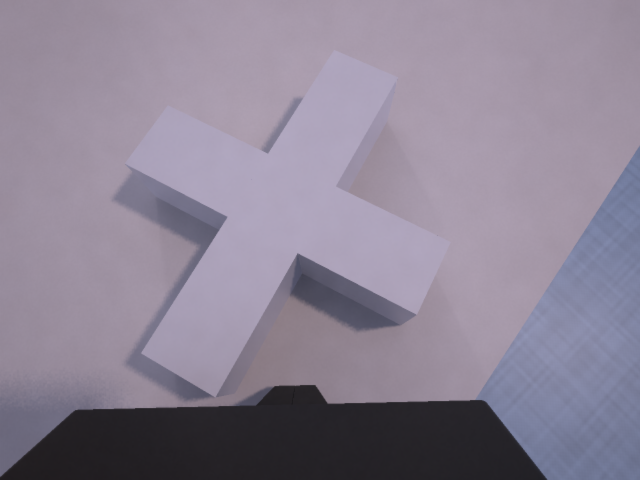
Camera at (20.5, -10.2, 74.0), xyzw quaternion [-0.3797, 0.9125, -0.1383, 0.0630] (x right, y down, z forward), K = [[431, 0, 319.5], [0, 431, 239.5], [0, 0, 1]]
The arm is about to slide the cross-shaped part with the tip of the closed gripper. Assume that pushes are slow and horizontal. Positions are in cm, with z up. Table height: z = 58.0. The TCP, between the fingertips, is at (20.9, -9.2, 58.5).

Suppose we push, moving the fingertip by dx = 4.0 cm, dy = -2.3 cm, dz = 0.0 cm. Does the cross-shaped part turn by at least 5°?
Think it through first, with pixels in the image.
The push goes from (295, 391) to (265, 264).
In the image, it goes mostly up.
The center of mass is at (285, 216). Projected to the push's height, it's at (288, 225).
The push's line passes left of the center of mass.
Pushing up, left of the center of mass, turns it clockwise.
Answer: Yes.
